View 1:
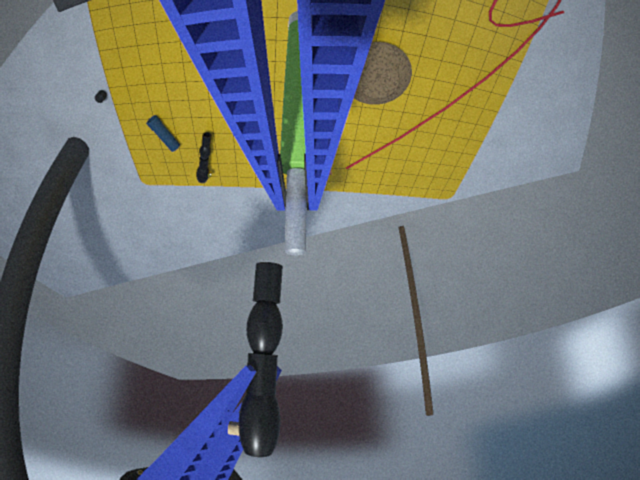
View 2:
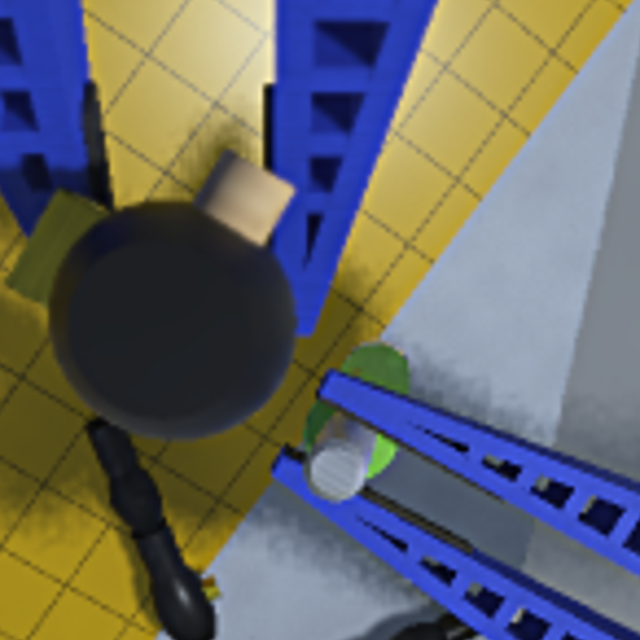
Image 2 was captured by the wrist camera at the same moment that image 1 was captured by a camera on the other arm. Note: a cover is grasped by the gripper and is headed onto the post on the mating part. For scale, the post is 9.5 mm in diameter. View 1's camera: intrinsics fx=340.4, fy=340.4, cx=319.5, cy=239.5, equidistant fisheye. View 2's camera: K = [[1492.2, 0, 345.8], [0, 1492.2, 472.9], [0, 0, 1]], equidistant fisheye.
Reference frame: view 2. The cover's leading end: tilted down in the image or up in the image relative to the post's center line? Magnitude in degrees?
0 degrees
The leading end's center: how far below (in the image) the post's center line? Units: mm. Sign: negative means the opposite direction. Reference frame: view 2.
-28
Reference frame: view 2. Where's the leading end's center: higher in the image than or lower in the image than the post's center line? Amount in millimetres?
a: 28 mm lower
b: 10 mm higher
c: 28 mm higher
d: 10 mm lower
c
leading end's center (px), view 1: (269, 265)
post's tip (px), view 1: (295, 253)
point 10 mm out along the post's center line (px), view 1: (294, 276)
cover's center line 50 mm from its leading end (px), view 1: (262, 359)
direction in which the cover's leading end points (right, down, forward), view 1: [0.05, -0.95, 0.30]
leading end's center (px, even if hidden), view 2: (221, 282)
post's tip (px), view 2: (333, 471)
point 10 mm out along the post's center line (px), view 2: (328, 483)
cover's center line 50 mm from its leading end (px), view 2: (199, 299)
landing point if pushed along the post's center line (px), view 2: (222, 282)
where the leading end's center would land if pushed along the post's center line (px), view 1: (269, 263)
